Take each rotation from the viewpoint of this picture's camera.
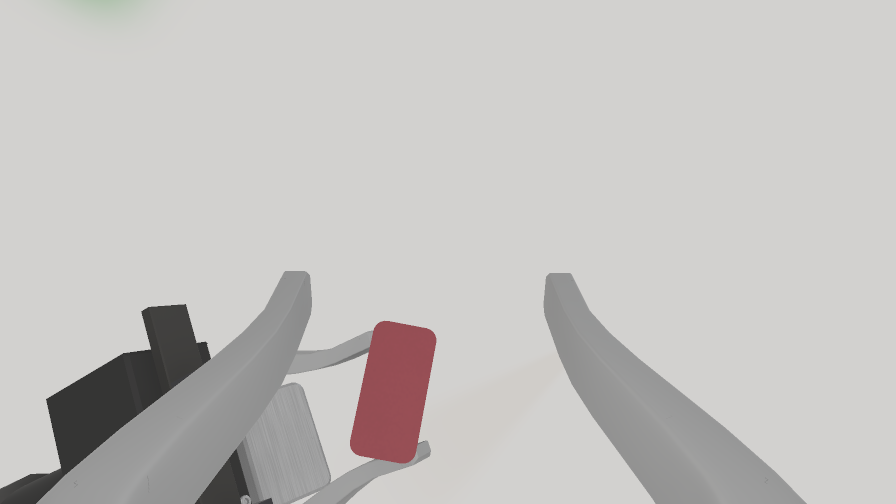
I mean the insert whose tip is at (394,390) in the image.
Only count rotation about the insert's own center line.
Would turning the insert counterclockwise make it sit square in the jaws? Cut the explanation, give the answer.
Yes
